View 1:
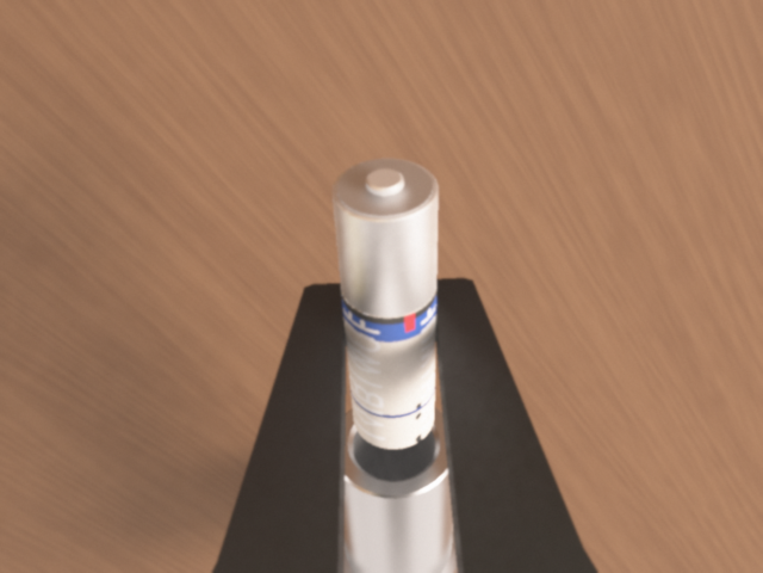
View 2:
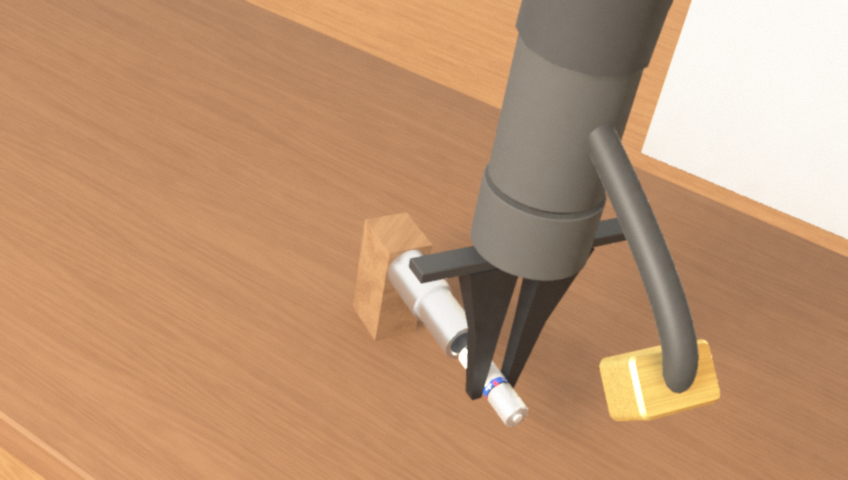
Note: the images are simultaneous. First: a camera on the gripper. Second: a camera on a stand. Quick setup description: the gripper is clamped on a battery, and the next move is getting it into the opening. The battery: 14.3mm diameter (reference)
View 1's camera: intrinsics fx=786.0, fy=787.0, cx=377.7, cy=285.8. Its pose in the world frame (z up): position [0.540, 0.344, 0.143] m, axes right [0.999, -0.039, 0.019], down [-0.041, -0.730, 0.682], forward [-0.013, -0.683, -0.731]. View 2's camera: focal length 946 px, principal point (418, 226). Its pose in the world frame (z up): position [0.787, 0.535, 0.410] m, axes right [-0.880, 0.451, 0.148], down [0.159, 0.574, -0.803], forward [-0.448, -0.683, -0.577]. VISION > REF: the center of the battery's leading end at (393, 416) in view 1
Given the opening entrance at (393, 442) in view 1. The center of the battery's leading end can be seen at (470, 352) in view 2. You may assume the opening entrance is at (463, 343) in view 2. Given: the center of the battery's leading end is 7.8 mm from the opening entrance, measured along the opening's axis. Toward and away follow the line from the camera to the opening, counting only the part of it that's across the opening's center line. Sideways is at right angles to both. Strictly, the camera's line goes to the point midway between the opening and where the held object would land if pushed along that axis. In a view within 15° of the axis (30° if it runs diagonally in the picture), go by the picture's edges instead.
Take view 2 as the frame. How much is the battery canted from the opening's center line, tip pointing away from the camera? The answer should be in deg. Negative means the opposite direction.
0
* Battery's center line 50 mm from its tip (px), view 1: (384, 186)
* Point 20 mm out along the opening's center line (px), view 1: (390, 370)
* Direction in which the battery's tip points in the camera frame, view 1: [0.04, 0.73, 0.68]
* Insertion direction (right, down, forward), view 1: [0.04, 0.73, 0.68]
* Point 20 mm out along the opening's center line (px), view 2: (481, 367)
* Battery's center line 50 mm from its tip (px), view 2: (517, 417)
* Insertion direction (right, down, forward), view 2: [-0.45, -0.57, 0.68]
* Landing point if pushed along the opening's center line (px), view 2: (463, 343)
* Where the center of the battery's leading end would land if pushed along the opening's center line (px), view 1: (394, 442)
